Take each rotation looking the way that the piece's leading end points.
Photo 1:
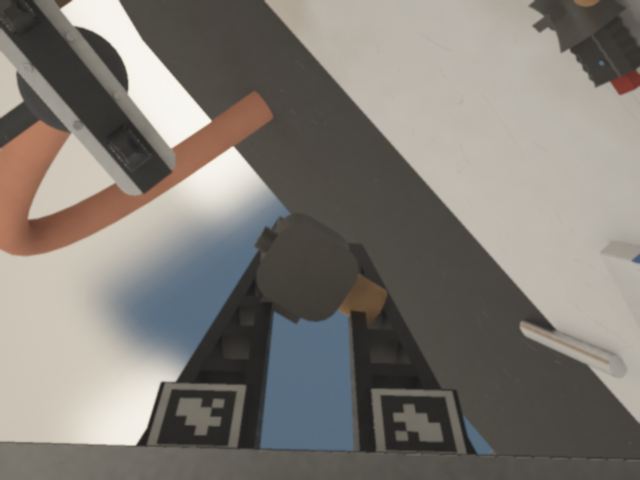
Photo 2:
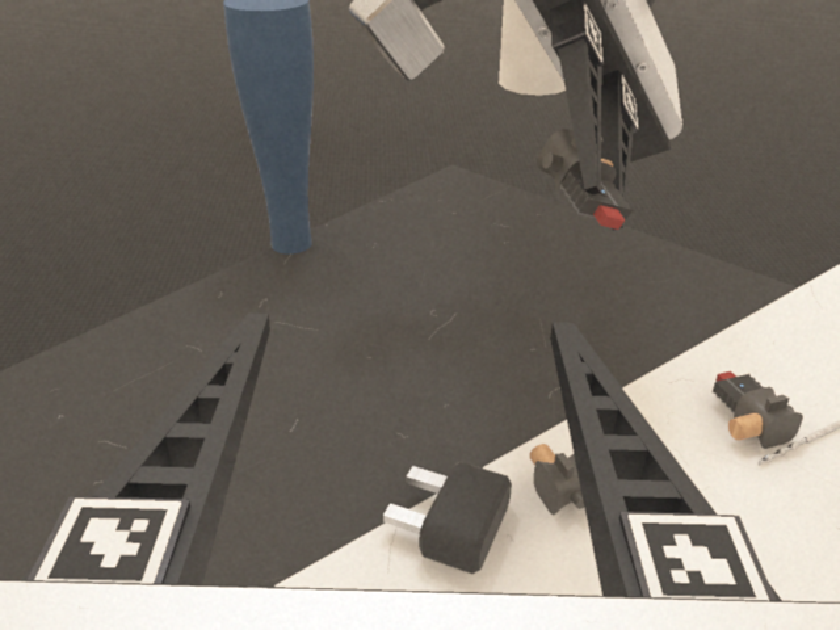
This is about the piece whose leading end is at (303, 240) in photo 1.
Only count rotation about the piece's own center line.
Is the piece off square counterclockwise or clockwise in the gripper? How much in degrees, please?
clockwise, 30 degrees
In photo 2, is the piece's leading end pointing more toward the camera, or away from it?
toward
